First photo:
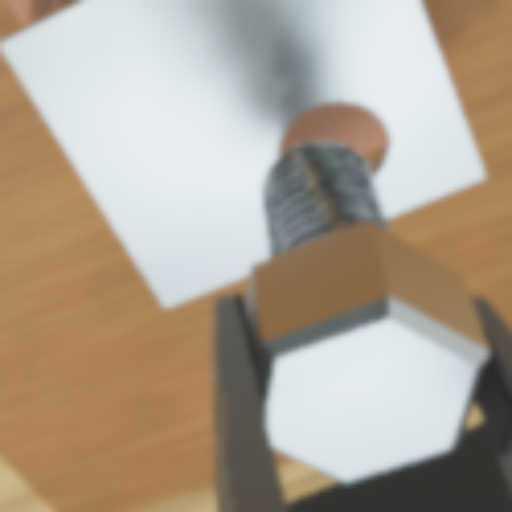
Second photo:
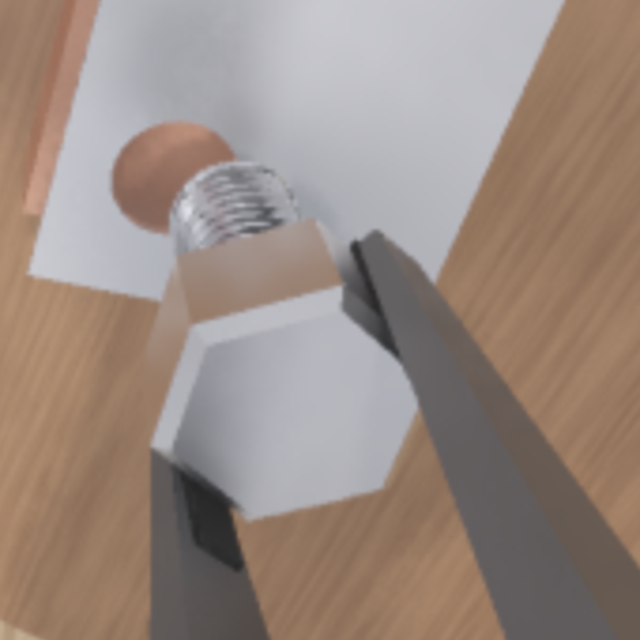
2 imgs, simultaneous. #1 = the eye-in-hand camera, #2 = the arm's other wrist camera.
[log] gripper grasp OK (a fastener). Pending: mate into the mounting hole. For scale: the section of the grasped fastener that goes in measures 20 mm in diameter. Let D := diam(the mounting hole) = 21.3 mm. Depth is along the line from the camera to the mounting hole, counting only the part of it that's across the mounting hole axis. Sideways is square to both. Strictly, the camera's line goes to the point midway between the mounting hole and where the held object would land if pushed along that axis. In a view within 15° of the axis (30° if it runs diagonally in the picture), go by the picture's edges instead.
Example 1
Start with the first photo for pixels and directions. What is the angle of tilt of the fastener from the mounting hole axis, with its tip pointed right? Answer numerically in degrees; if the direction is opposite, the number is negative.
2

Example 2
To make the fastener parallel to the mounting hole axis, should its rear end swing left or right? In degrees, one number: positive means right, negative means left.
2

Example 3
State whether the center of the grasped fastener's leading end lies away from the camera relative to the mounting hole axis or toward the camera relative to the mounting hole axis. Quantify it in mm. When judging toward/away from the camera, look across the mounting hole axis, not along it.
6 mm toward
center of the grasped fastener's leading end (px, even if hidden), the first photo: [316, 186]
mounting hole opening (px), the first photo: [333, 150]
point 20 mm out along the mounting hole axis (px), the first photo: [354, 211]
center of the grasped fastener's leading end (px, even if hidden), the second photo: [232, 216]
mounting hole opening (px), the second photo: [174, 179]
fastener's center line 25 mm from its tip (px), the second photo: [257, 296]
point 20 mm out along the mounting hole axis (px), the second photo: [184, 238]
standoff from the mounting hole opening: 18 mm
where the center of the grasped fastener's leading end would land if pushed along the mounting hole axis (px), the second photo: [220, 165]
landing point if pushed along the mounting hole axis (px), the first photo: [299, 133]
